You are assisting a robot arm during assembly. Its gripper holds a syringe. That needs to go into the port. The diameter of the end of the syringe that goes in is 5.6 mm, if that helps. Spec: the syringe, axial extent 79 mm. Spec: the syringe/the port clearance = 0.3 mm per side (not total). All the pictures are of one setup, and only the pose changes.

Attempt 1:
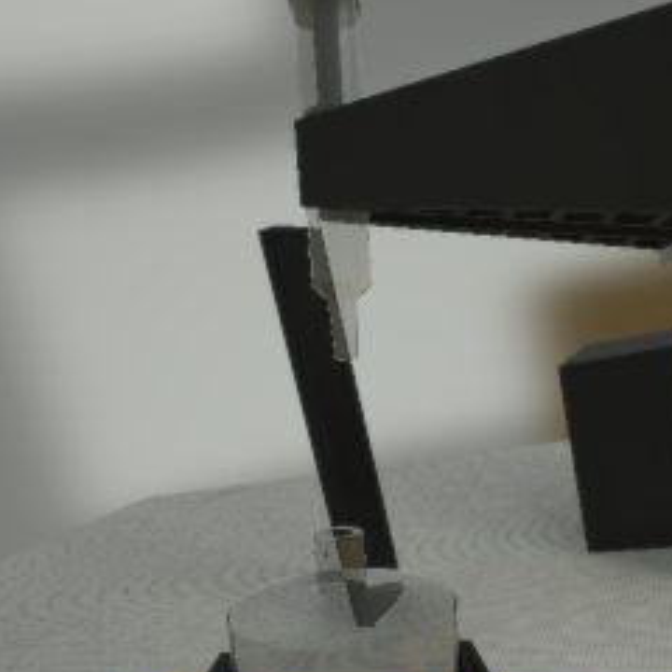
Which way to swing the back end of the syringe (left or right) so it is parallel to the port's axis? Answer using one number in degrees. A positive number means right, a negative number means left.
0
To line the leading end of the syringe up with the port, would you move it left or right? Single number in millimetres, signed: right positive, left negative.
-3.7
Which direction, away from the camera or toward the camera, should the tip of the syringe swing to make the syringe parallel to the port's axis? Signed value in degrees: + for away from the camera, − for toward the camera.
2
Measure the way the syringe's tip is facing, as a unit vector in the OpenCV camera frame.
[0.06, 0.98, 0.18]

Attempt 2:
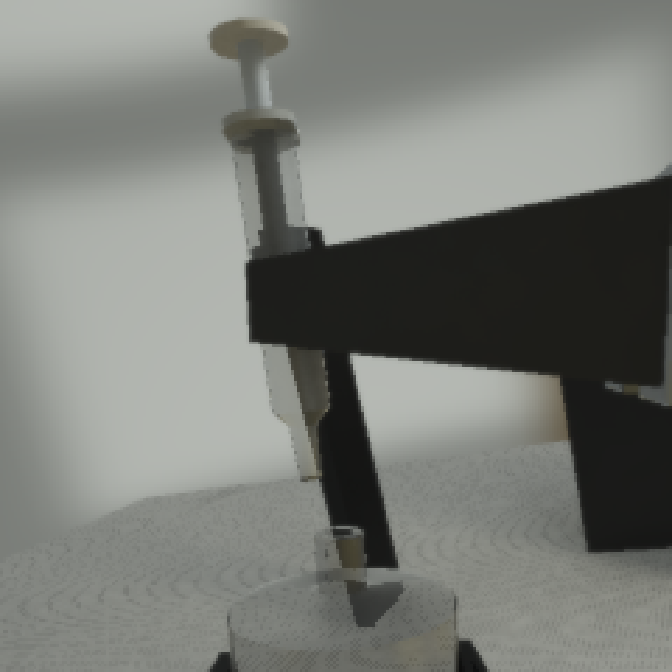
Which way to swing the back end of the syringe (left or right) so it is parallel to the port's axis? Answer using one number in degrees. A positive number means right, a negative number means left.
4
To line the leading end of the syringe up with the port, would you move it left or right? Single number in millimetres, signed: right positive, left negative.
4.9
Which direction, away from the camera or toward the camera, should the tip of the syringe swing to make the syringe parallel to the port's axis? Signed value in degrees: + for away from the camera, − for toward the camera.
-1
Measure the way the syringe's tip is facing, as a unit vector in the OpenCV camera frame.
[0.11, 0.97, 0.23]

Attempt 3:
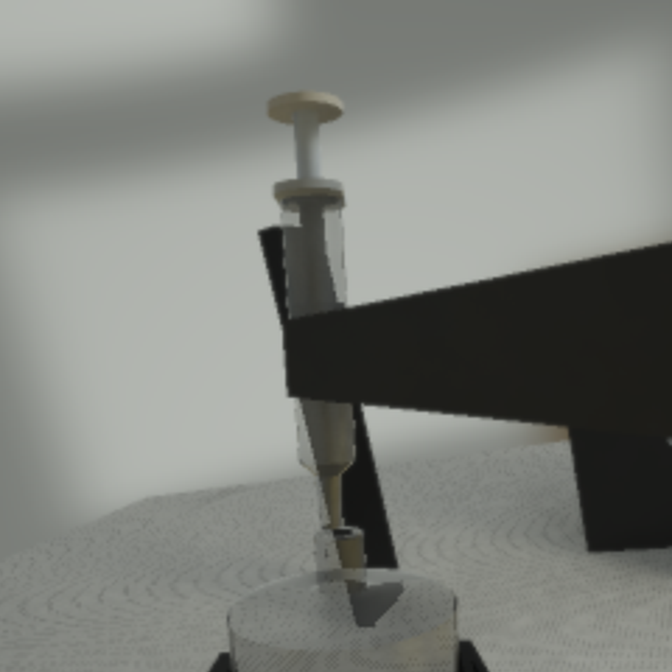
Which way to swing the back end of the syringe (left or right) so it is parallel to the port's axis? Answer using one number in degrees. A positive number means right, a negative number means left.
0
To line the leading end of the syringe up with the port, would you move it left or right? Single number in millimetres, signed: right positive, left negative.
1.4
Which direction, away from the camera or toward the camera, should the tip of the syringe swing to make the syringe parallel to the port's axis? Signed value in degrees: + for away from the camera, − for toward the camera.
0
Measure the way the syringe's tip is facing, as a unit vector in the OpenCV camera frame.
[0.05, 0.98, 0.21]

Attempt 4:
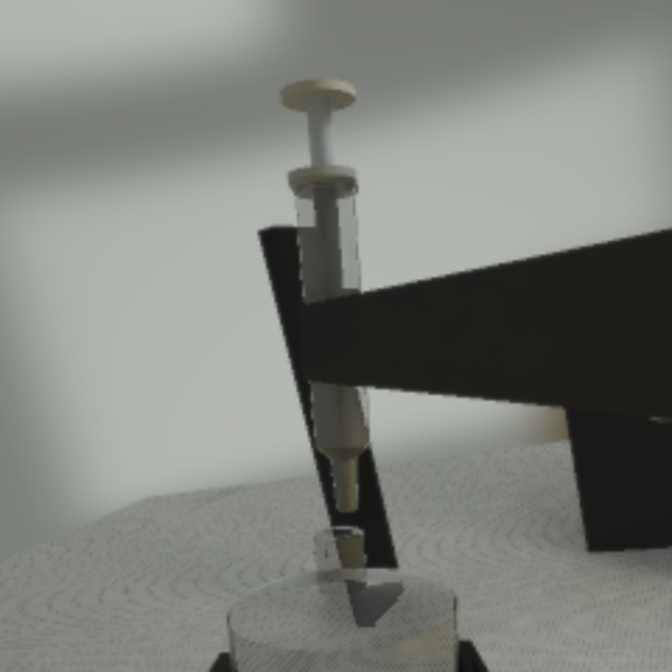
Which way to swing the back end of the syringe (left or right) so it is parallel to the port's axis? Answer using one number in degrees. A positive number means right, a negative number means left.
1
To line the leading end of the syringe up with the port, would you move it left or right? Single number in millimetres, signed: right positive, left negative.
-2.1
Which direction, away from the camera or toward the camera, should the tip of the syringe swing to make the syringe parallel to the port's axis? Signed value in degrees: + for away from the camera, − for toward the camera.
-1
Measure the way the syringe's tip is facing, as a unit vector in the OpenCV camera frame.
[0.06, 0.97, 0.23]

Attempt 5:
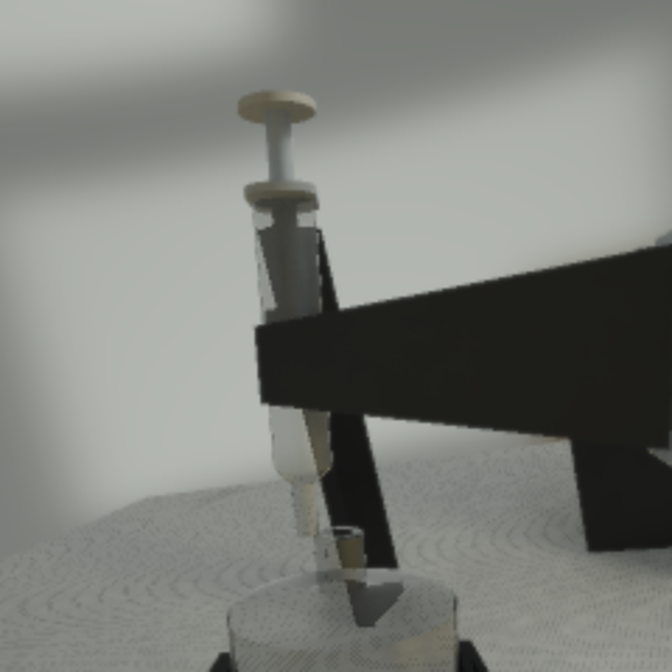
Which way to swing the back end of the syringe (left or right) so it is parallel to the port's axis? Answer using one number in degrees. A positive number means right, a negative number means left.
0
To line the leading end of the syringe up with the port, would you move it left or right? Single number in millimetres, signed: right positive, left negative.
6.3
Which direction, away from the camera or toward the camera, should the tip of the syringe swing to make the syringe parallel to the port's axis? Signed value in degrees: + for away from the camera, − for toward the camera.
-1
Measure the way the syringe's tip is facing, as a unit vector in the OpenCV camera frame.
[0.05, 0.97, 0.22]

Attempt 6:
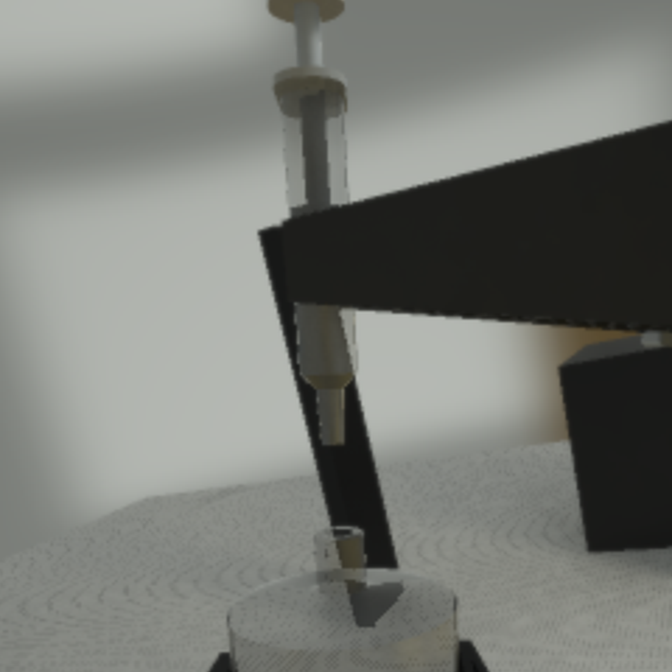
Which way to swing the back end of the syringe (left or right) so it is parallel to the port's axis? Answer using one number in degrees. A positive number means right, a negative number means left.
0
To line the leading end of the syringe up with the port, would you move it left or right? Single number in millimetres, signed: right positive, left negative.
0.0
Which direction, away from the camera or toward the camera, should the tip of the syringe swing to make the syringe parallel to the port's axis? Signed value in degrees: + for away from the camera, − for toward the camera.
0
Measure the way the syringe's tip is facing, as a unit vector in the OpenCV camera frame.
[0.05, 0.98, 0.21]

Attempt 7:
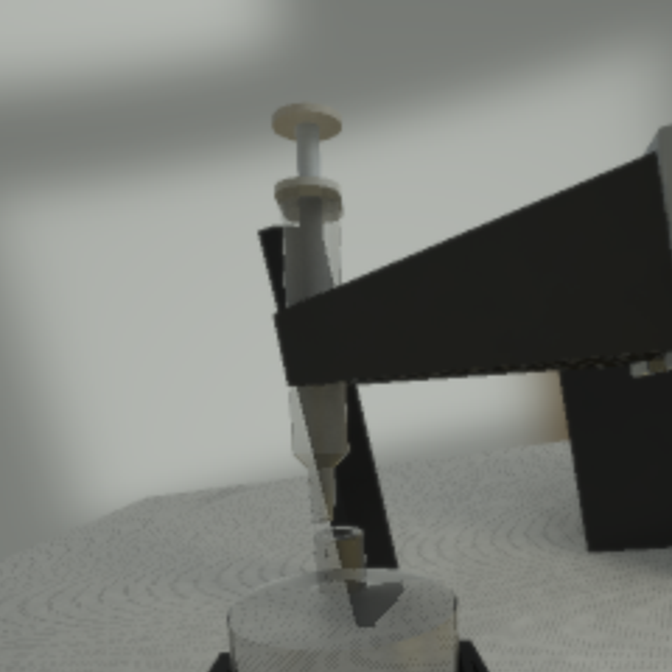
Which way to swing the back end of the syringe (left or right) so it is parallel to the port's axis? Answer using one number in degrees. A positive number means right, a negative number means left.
-1
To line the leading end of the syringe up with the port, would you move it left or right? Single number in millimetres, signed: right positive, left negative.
3.1
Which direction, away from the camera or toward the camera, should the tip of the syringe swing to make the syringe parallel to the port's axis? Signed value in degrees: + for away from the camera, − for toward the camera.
7
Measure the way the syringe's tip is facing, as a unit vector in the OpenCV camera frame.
[0.03, 1.00, 0.08]

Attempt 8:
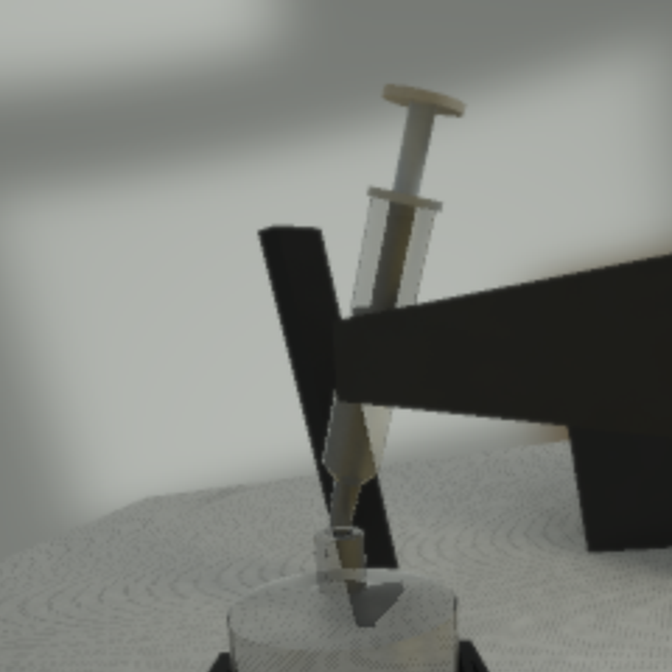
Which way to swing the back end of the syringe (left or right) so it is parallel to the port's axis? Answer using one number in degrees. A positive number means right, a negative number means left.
-13
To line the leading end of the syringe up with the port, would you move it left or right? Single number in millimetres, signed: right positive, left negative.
0.0
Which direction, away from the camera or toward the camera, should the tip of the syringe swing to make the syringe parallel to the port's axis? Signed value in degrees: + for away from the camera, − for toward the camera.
-12
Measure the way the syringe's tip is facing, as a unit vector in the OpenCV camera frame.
[-0.20, 0.90, 0.39]
